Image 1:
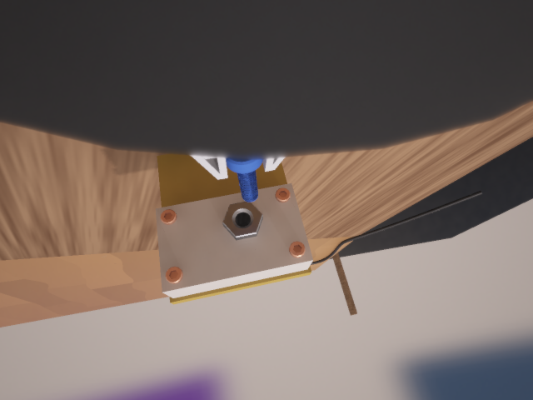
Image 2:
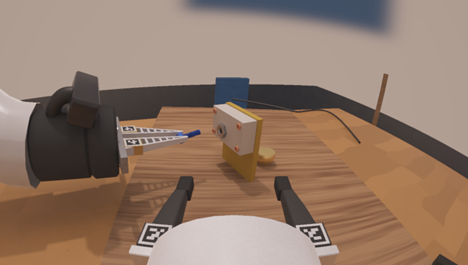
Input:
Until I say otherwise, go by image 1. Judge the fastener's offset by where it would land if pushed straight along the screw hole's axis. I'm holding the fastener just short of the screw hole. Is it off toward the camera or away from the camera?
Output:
It's off toward the camera.
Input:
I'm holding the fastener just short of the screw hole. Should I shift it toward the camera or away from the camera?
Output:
I should shift it away from the camera.
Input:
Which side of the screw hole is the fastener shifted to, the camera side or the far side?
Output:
The camera side, 1.0 mm.
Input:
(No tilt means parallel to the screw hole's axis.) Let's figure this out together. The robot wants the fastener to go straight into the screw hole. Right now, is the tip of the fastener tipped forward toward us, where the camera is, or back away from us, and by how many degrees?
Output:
Forward toward us, 7.6 degrees.
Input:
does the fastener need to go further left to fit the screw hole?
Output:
yes
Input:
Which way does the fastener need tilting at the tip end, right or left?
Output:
Left
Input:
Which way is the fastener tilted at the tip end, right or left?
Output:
Right
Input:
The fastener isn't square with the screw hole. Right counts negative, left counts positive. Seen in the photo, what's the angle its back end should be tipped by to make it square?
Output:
-2.6°
